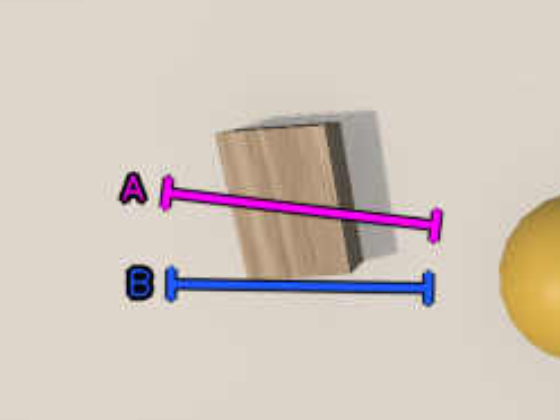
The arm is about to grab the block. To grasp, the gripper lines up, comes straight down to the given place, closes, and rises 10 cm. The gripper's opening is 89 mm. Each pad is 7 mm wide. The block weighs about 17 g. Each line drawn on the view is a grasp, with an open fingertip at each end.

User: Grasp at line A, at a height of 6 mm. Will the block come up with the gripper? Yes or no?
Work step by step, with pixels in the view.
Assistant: Open fingertips: [166, 192] and [435, 225]
Way in: clear.
The fingers overlap it by 12 mm from their tips.
Width at the pads: 35 mm
Once gripped, the pads press on it about 10° from head-on.
Weight: about 17 g
Center of mass: [293, 201], 3 mm horizontally from the middle of where it's gripped
The pads can hold that.
Answer: Yes
